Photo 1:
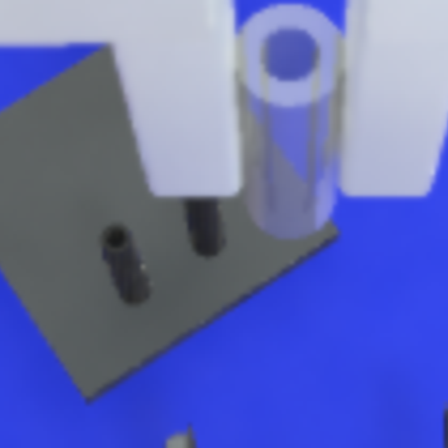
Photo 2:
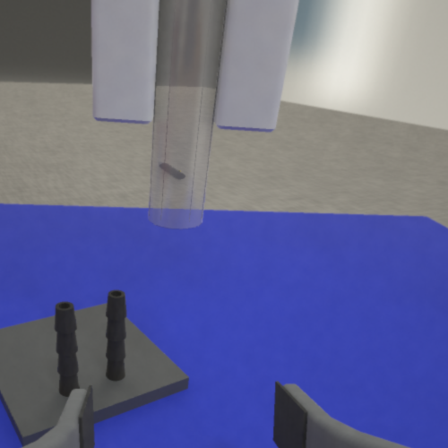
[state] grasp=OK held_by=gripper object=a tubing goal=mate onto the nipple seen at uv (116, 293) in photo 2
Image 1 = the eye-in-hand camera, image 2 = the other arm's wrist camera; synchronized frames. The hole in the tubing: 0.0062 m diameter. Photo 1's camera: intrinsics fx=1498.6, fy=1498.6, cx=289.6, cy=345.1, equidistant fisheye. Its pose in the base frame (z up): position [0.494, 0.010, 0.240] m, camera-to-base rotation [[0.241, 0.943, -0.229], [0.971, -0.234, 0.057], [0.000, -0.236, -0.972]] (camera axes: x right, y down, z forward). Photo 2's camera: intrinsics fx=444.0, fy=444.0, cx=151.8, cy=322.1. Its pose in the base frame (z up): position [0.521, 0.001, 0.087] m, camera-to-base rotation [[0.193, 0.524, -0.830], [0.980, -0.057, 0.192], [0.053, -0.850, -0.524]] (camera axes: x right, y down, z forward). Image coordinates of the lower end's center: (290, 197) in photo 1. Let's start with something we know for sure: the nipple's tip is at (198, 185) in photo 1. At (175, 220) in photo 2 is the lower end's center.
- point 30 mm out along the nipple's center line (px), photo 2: (118, 177)
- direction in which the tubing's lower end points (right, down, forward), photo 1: [0.00, 0.24, 0.97]

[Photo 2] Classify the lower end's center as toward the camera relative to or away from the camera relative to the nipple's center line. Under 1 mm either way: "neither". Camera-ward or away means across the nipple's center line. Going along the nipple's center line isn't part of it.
toward

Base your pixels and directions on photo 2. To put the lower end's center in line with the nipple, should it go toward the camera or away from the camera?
away
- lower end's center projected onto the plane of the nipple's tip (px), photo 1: (290, 252)
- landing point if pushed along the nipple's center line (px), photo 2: (167, 317)
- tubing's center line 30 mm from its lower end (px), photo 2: (188, 57)
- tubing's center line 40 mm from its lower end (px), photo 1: (290, 71)
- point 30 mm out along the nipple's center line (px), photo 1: (185, 106)

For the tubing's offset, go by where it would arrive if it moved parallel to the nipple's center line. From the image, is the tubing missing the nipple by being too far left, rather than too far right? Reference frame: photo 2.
No
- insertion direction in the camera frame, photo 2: [-0.05, 0.85, 0.52]
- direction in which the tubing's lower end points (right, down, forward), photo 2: [-0.05, 0.85, 0.52]

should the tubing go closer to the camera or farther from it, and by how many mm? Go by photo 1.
farther from the camera, 11.7 mm

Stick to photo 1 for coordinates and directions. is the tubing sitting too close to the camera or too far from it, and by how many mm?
too close to the camera, 11.7 mm

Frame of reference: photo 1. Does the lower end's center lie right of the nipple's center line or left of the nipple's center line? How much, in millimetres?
right, 12.4 mm
